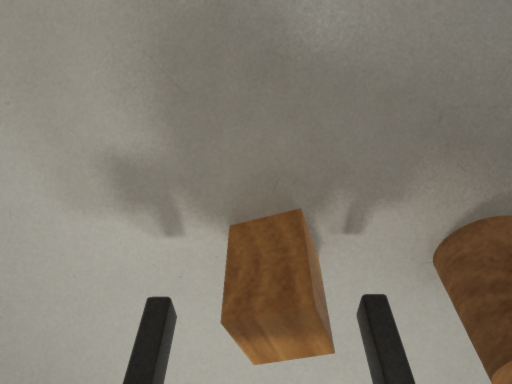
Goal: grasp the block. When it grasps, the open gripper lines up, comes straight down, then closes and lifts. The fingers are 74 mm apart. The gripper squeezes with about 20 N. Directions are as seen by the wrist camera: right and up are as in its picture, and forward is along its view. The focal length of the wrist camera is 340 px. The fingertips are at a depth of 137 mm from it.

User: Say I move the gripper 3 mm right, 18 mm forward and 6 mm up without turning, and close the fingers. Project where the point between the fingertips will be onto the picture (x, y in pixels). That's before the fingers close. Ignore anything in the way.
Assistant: (271, 278)

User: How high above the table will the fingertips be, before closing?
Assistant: 19 mm

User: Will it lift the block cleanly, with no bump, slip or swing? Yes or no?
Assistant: Yes
